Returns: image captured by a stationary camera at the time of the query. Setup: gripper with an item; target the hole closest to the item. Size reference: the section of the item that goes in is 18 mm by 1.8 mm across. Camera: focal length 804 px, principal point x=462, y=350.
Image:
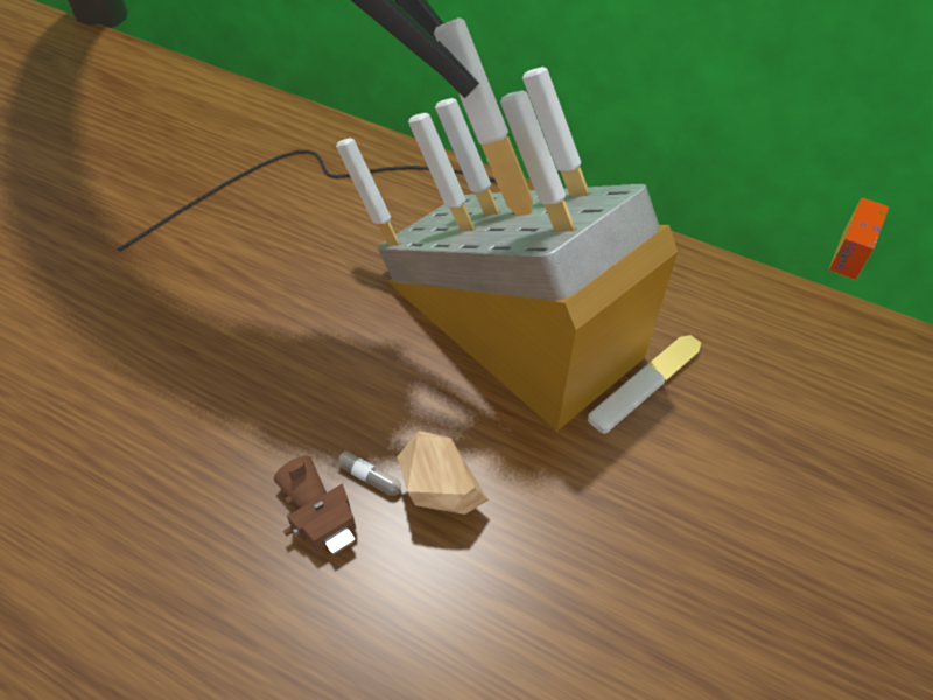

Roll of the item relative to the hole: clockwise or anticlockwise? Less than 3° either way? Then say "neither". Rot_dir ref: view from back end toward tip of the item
Anticlockwise
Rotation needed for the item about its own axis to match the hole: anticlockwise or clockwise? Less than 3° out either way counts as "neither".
Clockwise
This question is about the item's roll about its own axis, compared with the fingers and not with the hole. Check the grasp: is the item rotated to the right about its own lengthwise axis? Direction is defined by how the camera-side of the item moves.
No
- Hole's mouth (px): x=536, y=248
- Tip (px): x=524, y=215
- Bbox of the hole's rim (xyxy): [523, 246, 549, 250]
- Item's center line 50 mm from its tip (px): x=492, y=135
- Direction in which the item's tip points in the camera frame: [0.39, 0.83, 0.39]
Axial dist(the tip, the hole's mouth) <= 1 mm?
No
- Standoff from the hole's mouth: 21.0 mm
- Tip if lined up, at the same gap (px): x=523, y=217
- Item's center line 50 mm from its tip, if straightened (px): x=492, y=135
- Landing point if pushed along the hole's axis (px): x=537, y=246
